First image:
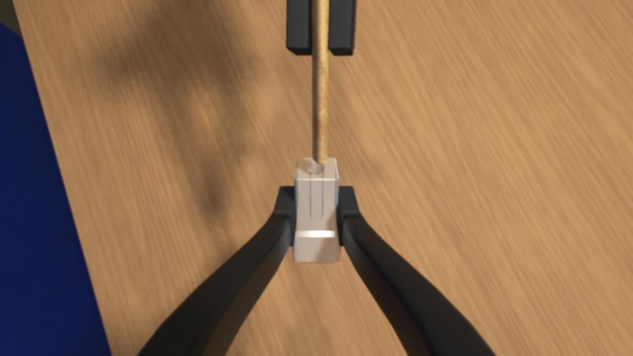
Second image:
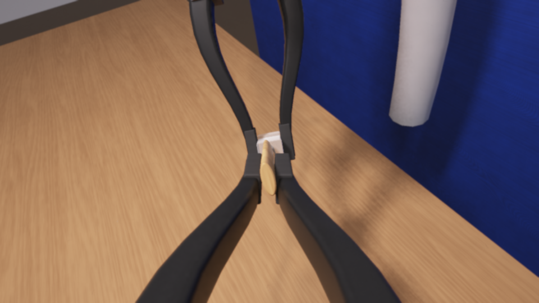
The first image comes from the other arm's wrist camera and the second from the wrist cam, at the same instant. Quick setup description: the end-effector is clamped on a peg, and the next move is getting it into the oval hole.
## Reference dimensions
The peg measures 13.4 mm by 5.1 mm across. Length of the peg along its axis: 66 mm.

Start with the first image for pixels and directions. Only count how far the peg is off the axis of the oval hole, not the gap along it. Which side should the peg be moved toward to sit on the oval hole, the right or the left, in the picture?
left

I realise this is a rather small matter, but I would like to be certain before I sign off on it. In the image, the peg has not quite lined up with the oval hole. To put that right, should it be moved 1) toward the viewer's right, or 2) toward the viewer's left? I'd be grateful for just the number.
2

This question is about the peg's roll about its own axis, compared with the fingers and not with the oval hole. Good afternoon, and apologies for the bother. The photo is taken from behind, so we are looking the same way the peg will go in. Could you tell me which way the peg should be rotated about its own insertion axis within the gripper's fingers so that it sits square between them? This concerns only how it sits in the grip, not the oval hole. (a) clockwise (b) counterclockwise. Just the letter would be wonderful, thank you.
a

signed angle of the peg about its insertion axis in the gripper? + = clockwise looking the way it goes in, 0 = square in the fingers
-15°

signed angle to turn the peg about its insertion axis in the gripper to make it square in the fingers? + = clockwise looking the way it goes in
+15°

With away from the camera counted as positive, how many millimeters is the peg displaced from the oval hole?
-7.6 mm

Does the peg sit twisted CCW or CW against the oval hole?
It sits twisted 5° CCW.

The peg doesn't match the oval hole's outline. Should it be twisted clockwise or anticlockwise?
clockwise
